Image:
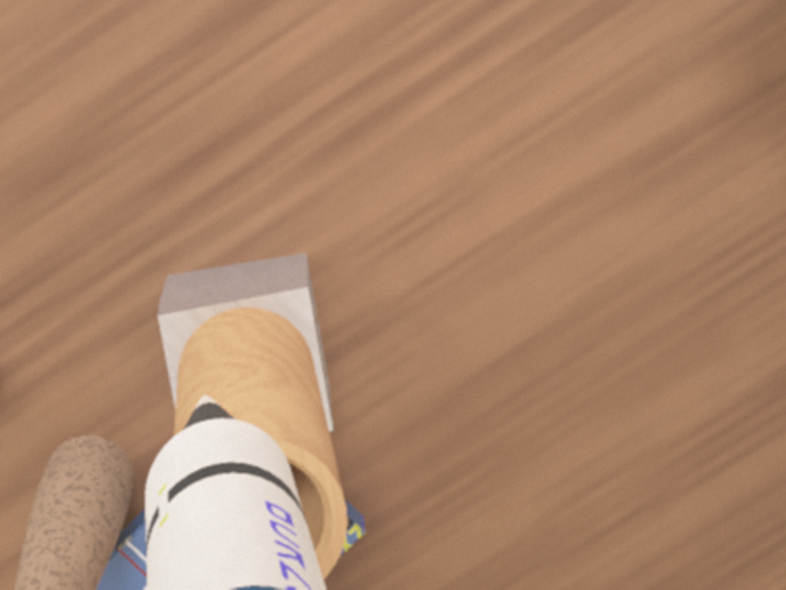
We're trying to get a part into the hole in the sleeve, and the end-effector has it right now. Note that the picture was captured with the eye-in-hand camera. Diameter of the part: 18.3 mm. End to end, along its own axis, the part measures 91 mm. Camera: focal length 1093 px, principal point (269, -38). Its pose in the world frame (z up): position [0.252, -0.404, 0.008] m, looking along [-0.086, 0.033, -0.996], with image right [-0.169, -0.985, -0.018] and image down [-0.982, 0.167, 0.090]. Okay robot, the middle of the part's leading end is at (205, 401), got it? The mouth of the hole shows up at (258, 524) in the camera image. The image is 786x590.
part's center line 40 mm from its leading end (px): (228, 548)
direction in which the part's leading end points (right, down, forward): [-0.12, -0.01, 0.99]
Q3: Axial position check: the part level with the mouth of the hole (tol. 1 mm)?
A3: no
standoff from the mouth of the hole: 6.6 mm
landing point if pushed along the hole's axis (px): (205, 381)
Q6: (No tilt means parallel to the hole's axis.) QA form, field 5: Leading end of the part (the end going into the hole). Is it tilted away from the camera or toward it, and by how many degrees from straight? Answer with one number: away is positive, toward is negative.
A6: 3°
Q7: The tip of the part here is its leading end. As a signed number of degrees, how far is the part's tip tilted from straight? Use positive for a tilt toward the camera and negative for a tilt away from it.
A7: -3°
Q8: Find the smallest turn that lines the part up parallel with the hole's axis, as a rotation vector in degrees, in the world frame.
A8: [-4, -3, 0]
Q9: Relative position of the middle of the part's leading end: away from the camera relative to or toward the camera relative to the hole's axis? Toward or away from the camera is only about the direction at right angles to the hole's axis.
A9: toward
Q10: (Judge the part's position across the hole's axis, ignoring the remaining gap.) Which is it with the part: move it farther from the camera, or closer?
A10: Move it farther from the camera, 23.7 mm.
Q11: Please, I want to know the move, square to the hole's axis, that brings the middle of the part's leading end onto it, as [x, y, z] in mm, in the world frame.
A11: [-24.4, -4.1, -0.3]
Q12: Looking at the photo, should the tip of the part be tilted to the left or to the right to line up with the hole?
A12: To the right.
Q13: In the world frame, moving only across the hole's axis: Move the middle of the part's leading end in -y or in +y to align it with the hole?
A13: -y
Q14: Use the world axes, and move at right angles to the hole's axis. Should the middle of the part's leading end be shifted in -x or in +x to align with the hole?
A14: -x
